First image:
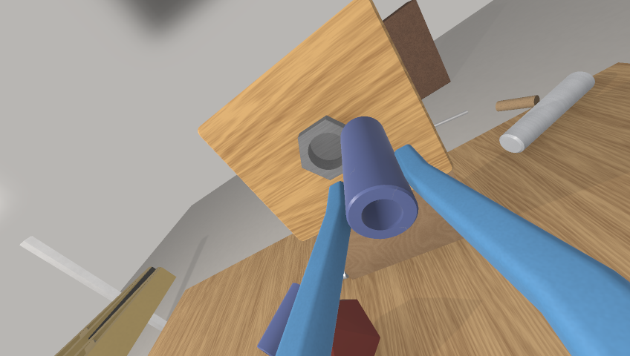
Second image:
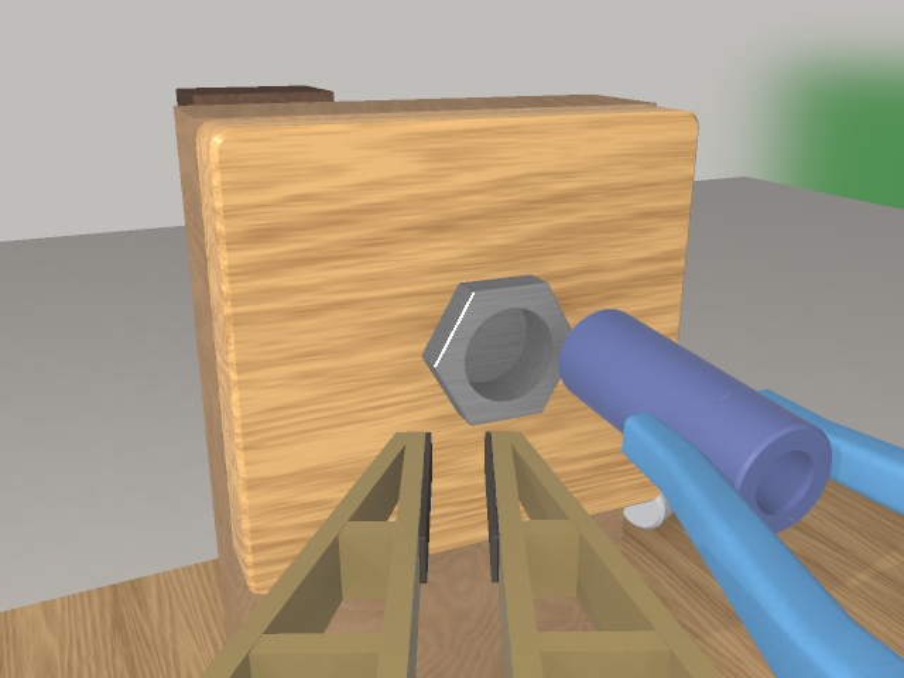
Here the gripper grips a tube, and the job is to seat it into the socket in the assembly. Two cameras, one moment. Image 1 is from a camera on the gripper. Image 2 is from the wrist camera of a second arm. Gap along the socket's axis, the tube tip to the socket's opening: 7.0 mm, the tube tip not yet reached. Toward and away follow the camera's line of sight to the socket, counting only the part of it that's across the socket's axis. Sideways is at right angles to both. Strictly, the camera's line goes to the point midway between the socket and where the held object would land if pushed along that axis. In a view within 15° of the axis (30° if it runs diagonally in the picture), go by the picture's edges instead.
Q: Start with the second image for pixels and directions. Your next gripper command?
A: Tilt the tube's rear end 2.6° up in the image, pivoting on its tip. Shift the tube 14 mm down in the image and 21 mm towards the camera. Then slide it straight in.
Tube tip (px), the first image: (362,137)
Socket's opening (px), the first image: (328,152)
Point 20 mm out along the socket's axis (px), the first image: (326,165)
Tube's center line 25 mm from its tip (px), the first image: (367,156)
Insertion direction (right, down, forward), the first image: [0.08, -0.51, 0.86]
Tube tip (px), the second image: (601,354)
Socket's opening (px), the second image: (509,355)
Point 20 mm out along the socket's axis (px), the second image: (544,380)
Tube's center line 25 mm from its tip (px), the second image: (652,390)
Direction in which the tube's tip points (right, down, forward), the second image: [-0.41, -0.36, 0.84]
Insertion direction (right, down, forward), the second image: [-0.41, -0.31, 0.86]
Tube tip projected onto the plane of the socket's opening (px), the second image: (587,346)
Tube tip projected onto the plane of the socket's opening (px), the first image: (361,133)
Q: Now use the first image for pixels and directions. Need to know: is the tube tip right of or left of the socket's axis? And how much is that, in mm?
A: 23 mm right
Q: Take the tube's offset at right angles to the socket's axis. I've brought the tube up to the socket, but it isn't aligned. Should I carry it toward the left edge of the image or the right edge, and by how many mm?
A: The left edge, 23 mm
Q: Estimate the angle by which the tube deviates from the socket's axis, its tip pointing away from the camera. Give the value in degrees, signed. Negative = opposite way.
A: -2.8
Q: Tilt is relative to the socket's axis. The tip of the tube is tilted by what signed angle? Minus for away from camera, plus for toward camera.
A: +2.8°
